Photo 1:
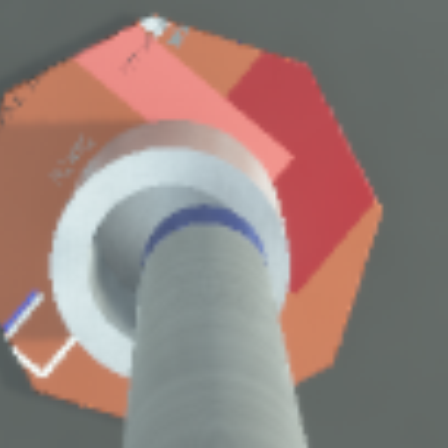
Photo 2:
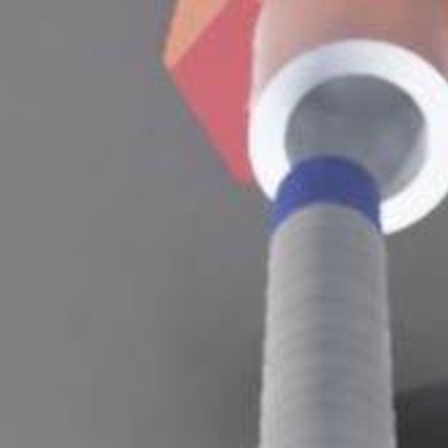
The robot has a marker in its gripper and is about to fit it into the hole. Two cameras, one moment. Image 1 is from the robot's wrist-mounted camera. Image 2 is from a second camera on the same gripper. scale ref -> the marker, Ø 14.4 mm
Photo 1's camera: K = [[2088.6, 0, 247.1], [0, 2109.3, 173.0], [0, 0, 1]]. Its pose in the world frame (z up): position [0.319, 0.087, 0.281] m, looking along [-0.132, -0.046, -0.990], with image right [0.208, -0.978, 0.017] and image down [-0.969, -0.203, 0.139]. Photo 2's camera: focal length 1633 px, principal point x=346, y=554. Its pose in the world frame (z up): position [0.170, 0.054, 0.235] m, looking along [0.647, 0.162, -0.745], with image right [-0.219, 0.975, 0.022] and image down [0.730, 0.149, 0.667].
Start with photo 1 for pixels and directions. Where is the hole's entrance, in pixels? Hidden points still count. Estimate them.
x=170, y=267

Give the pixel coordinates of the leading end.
x=204, y=265

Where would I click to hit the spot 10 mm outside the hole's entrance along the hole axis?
x=168, y=283

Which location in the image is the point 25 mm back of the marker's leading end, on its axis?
x=206, y=310

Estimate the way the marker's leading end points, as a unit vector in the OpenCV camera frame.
[-0.03, -0.14, 0.99]

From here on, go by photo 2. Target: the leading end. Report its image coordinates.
x=327, y=200

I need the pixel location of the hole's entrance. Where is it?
x=356, y=142

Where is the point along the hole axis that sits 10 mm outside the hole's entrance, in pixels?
x=358, y=179

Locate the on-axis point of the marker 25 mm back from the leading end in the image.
x=327, y=305

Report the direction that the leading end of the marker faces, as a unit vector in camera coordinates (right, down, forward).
[-0.01, -0.66, 0.75]

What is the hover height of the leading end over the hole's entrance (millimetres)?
12

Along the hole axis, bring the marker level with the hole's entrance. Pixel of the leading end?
x=326, y=158

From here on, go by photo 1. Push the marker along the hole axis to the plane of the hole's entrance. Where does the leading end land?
x=204, y=248

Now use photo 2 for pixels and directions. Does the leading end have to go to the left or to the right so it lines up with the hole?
right

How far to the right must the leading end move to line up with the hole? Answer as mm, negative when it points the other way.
4

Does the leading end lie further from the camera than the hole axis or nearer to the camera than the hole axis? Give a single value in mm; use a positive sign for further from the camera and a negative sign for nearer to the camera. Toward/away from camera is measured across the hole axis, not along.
2

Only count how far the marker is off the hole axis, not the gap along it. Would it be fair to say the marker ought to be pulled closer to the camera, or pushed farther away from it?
pulled

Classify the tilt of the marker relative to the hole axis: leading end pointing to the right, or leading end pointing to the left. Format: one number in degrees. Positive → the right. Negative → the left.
1
